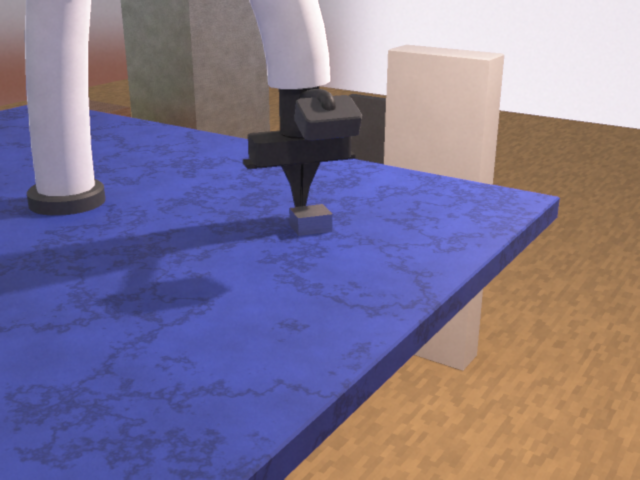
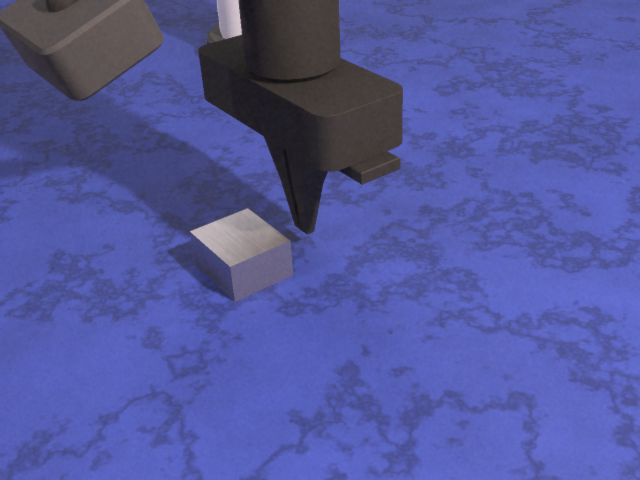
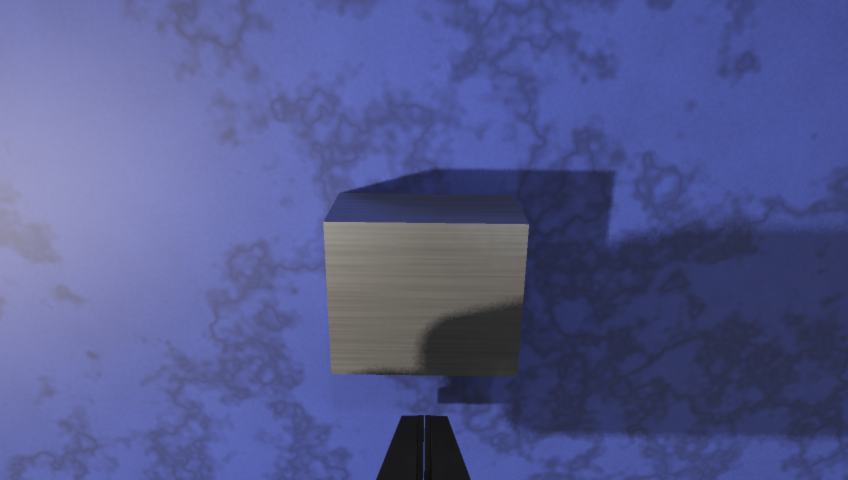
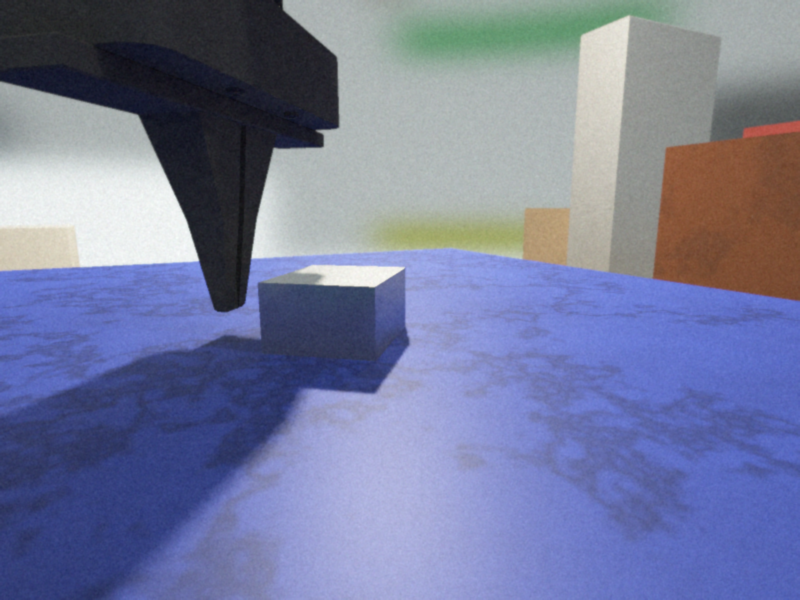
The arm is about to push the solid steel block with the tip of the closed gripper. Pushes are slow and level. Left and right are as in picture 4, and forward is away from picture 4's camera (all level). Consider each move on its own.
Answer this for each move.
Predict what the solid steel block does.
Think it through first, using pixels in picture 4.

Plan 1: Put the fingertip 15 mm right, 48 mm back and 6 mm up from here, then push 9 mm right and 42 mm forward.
Center of mass: (340, 306)
Path: (218, 327) to (297, 293)
Looking along the push, its line passes 14 mm left of the center of mass.
Pushing on the left turns it clockwise.
Answer: It slides, and turns clockwise by about 35° (seen from above).

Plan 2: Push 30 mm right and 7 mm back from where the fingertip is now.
Center of mass: (340, 306)
Path: (230, 309) to (318, 313)
The line of the push goes through the center of mass.
That leaves almost no lever to turn it.
Answer: It slides along with almost no turn.

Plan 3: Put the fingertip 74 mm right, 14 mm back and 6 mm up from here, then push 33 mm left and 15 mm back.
Center of mass: (340, 306)
Path: (457, 299) to (344, 311)
Looking along the push, its line passes 21 mm left of the center of mass.
Pushing on the left turns it clockwise.
Answer: It slides, and turns clockwise by about 25° (seen from above).
